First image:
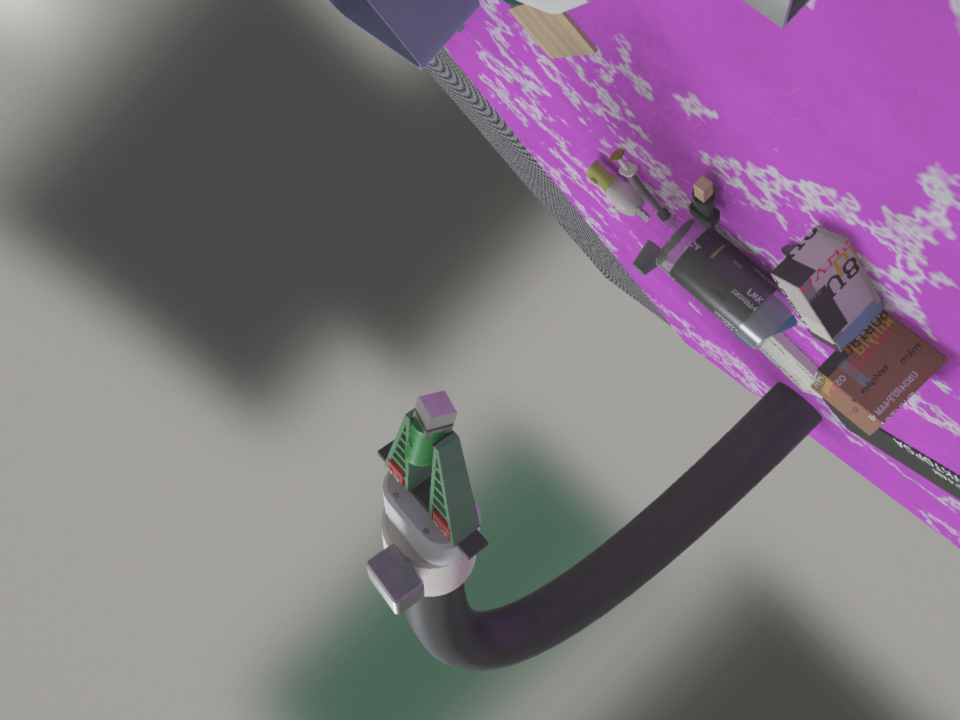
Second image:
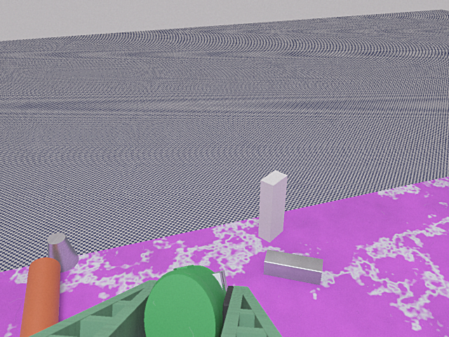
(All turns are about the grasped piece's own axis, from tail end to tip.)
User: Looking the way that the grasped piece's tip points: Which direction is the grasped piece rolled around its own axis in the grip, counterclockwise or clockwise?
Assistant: counterclockwise

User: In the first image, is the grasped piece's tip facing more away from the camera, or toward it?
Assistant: toward

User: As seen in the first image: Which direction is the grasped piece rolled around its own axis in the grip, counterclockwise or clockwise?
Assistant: clockwise

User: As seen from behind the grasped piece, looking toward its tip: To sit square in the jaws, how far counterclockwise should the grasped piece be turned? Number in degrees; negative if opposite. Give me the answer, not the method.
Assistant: -14
